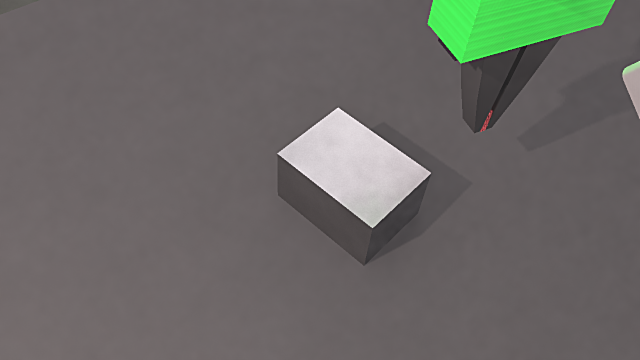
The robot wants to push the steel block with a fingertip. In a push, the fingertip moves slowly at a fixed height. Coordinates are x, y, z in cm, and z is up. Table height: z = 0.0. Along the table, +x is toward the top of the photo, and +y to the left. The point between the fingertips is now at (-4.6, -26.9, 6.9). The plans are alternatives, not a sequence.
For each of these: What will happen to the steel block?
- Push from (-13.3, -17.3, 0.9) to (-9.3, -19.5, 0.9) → It slides, and turns counterclockwise by about 30° (seen from above).
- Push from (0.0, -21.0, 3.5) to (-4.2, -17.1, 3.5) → It slides, and turns counterclockwise by about 30° (seen from above).
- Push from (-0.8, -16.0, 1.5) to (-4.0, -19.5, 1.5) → It slides, and turns clockwise by about 30° (seen from above).
